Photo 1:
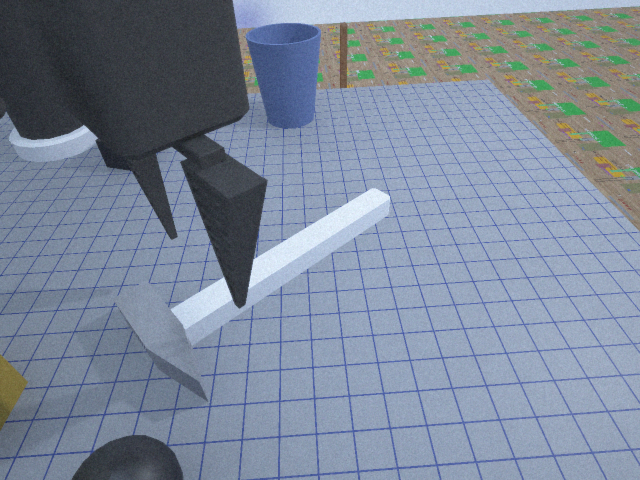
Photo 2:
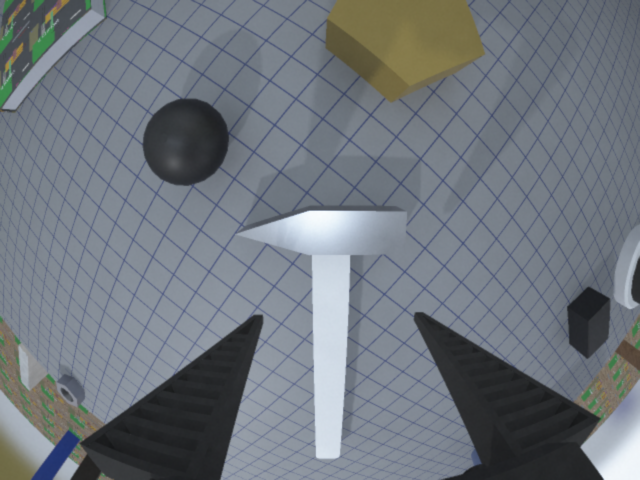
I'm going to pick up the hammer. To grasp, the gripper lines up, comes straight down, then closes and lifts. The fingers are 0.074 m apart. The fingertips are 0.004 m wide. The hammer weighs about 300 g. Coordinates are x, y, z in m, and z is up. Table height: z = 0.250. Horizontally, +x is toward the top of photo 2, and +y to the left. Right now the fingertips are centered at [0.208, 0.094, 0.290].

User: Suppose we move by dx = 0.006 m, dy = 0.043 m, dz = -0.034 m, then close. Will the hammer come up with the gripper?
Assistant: No

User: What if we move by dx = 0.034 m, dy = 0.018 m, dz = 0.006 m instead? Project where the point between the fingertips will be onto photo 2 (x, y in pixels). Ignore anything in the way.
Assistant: [301, 256]
